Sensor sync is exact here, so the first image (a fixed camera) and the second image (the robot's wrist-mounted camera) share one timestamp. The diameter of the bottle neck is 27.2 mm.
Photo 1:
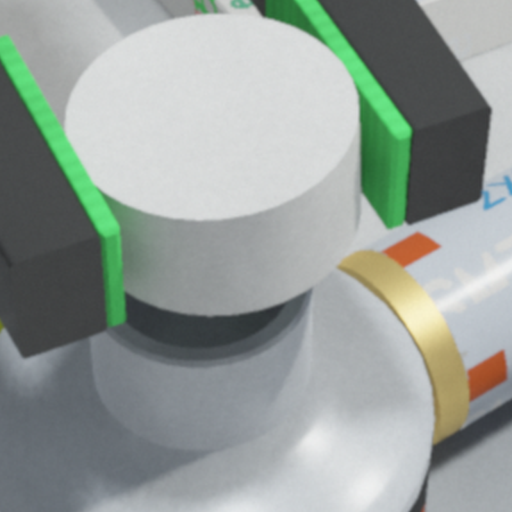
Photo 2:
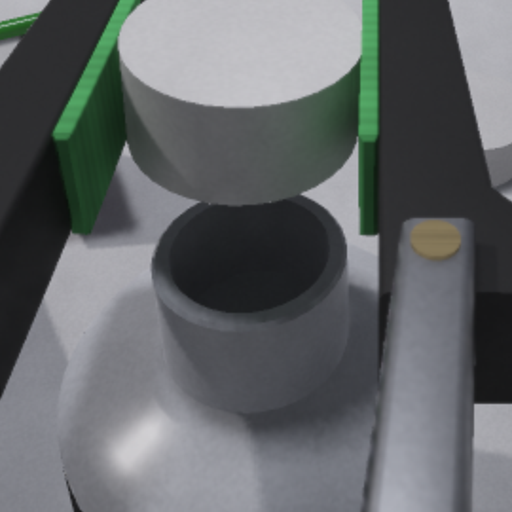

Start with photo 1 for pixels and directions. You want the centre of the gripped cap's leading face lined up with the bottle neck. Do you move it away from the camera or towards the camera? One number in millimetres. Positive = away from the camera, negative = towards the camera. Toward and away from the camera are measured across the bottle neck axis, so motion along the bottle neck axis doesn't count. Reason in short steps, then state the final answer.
Photo 1: leading end at (222, 210), bottle neck at (199, 276)
Photo 2: leading end at (244, 126), bottle neck at (250, 250)
Let g be the gap along the axis, d the offset away from photo 1's camera, and s the offset to the right in photo 1
s ≈ 2.7 mm
In photo 1 it looks 7.3 mm out along the axis: 0.67 g + 0.74 d - 0.01 s = 7.3
In photo 2 it looks 16.2 mm out along the axis: 0.72 g - 0.58 d + 0.39 s = 16.2
Solving: g = 16.8 mm, d = -5.3 mm
Final answer: 5.3
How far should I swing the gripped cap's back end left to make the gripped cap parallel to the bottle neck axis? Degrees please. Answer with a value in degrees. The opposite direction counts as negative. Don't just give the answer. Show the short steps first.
Leading end at (222, 210)
10 mm back along its center line: (215, 146)
If it were straight, that would be at (221, 146)
The difference has a component of 5.5 px left
At about 9.27 px/mm, that's 5.5 / 9.27 = 0.6 mm
Its back end leans asin(0.6 / 10) = 3° that way, so its leading end points right
Final answer: -3
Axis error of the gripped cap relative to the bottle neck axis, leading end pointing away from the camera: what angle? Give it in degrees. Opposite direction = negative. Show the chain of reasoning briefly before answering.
Leading end at (222, 210)
10 mm back along its center line: (215, 146)
If it were straight, that would be at (221, 146)
The difference has a component of 0.3 px towards the camera
At about 6.53 px/mm, that's 0.3 / 6.53 = 0.0 mm
Its back end leans asin(0.0 / 10) = 0° that way
Final answer: 0
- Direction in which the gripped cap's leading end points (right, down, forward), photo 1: [0.03, 0.66, 0.75]
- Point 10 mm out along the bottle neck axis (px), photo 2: (245, 194)
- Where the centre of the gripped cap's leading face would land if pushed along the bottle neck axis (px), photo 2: (252, 219)
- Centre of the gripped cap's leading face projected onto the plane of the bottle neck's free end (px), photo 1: (223, 309)
